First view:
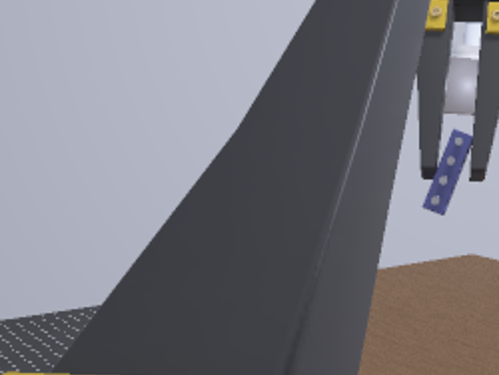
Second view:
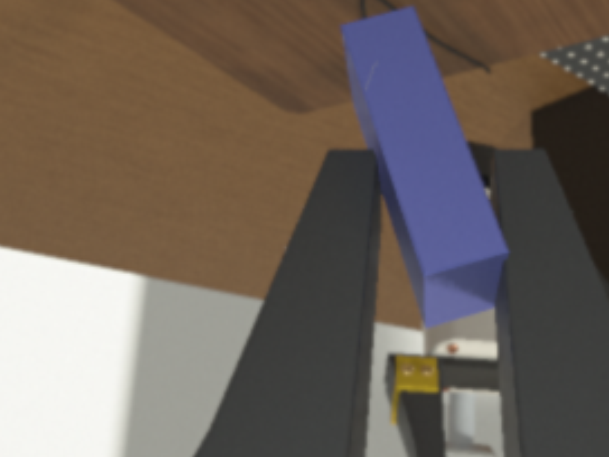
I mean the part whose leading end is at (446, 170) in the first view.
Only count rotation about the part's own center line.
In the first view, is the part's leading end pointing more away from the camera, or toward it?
Toward
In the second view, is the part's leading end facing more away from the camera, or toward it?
Away
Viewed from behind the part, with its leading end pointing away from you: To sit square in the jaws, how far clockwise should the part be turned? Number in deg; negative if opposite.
18
